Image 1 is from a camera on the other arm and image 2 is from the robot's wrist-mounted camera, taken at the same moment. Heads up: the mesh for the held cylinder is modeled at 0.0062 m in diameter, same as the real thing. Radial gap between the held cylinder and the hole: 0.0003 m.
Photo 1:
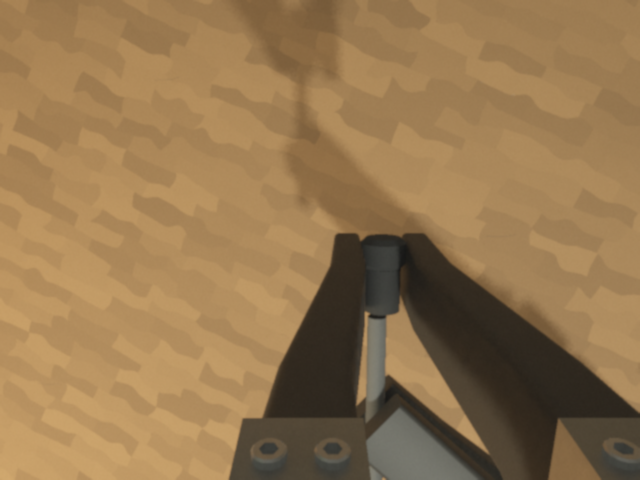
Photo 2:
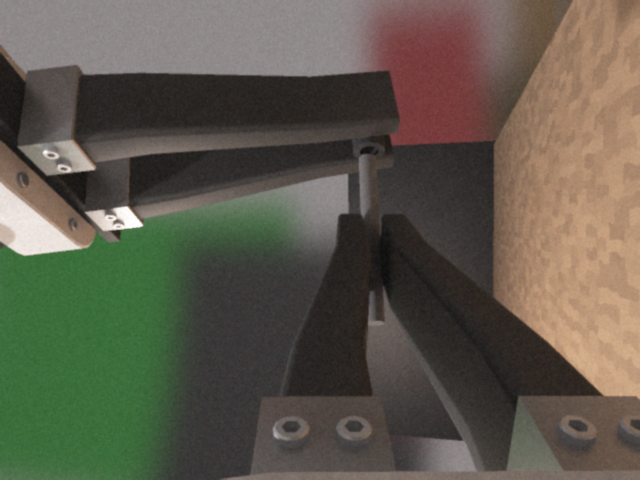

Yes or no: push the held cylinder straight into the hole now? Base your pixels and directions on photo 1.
No. Shift the held cylinder 1.4 mm right and 0.8 mm farther from the camera. Then push it straight in.
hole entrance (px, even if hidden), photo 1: x=381, y=309
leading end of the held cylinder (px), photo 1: x=377, y=316
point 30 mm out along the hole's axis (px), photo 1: x=379, y=395
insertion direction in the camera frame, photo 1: [0.00, -0.98, -0.19]
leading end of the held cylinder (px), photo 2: x=367, y=158
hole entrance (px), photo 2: x=369, y=151
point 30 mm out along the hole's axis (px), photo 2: x=372, y=227
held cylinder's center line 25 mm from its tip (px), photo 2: x=370, y=221
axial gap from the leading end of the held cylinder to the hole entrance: 2.0 mm
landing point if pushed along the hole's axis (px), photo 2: x=367, y=153
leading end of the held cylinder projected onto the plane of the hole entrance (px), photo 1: x=377, y=310
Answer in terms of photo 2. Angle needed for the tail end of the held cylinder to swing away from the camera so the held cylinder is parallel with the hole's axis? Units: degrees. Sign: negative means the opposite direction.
0
